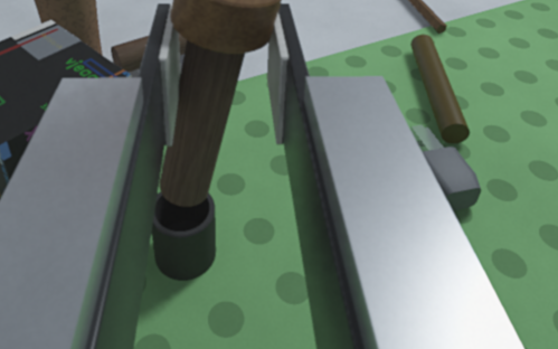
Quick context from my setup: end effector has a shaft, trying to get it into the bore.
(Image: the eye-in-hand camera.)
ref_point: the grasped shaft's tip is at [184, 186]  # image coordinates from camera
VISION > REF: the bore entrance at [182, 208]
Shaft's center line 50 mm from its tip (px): [216, 45]
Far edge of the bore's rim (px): [180, 186]
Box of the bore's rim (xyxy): [154, 186, 209, 231]
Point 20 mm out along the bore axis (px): [179, 164]
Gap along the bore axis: 16.4 mm
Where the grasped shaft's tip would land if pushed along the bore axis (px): [186, 222]
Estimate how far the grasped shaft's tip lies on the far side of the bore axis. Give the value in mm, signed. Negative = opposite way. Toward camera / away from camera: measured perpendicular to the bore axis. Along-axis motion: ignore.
-5.6
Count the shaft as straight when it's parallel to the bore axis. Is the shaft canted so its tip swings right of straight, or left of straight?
Left
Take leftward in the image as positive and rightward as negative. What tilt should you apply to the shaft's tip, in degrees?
-12°
